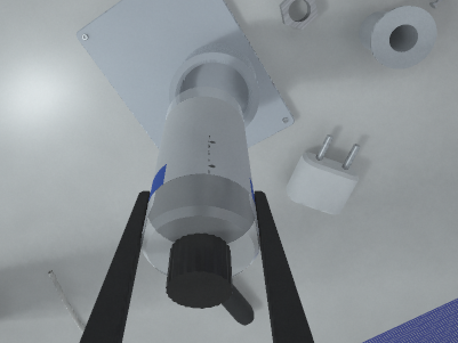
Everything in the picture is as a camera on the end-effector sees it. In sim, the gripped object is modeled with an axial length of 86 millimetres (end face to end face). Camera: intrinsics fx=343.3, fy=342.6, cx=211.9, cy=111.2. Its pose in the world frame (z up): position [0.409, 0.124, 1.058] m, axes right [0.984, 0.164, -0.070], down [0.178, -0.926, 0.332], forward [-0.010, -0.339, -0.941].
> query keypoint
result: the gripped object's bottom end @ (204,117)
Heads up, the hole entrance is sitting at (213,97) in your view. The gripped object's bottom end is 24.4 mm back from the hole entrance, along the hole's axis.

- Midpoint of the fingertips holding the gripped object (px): (202,194)
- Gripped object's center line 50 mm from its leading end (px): (202,193)
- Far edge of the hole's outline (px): (206,129)
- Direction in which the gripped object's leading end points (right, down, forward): [0.00, -0.54, 0.84]
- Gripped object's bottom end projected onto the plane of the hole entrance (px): (208,102)
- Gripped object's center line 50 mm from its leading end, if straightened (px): (192,167)
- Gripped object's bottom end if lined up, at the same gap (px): (210,112)
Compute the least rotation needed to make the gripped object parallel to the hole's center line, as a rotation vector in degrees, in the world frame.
[-12, -6, 0]
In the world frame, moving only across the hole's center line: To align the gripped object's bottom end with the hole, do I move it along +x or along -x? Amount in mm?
+x, 2.2 mm
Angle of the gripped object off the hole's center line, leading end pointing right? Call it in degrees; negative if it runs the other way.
-7
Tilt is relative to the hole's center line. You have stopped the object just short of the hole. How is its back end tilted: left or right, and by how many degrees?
Right, 7°
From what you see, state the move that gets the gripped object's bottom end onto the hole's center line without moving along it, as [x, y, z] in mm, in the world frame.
[2.2, 3.1, 0.0]
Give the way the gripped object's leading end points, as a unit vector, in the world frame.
[-0.10, 0.21, -0.97]
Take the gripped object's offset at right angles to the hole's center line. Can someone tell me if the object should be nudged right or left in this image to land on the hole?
It should be nudged right.
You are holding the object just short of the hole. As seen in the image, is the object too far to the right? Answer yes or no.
No
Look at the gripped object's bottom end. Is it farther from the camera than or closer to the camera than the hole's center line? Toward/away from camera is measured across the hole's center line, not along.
Farther
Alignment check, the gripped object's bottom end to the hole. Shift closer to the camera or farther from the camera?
Closer
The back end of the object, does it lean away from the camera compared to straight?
Yes
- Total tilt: 14°
